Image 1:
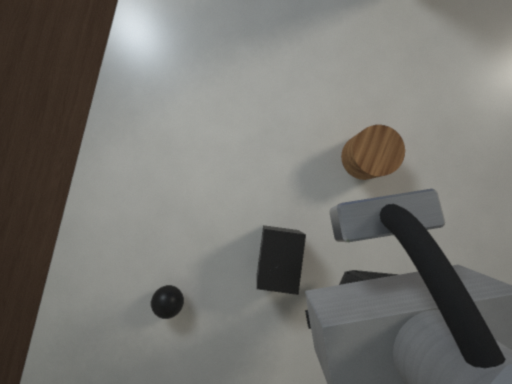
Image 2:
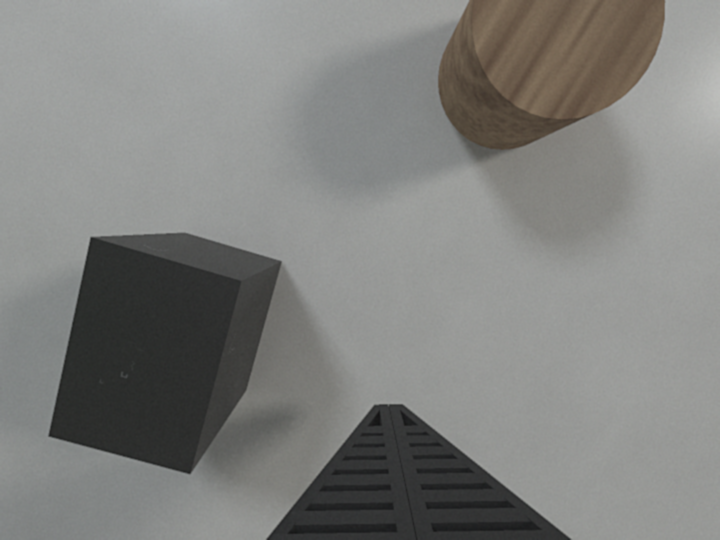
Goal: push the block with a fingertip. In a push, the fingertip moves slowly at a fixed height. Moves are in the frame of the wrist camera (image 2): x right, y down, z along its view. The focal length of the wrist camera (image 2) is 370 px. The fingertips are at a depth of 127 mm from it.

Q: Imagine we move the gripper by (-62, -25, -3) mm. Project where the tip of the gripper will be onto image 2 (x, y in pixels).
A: (203, 342)

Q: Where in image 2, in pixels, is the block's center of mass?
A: (187, 332)

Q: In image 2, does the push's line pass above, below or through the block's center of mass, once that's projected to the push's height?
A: Through it

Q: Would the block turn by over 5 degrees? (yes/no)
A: no
